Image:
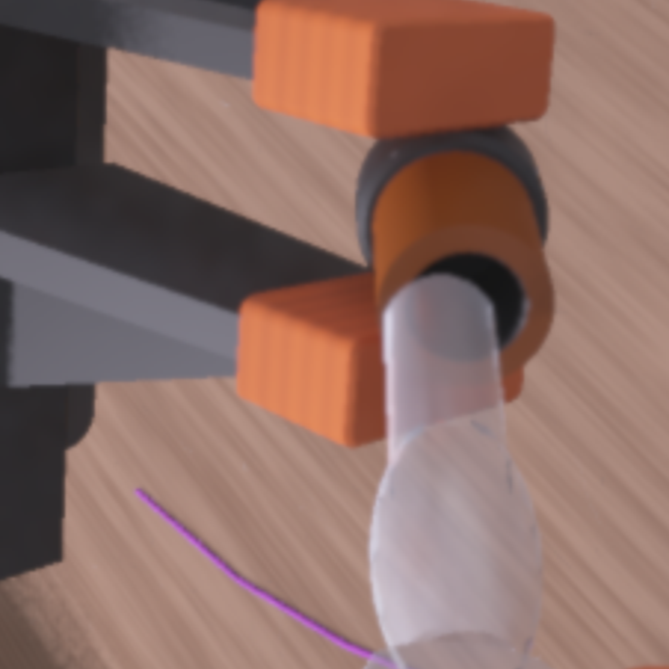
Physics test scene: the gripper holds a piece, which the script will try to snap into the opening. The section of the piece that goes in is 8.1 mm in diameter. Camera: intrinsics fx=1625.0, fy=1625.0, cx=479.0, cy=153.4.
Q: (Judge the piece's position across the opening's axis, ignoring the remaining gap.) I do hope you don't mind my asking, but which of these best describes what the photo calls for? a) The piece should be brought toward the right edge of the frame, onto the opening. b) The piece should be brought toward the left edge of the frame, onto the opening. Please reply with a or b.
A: a

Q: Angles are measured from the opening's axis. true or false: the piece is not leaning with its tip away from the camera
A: true

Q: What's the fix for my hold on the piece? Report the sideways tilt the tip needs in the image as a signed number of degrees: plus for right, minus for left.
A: -2°
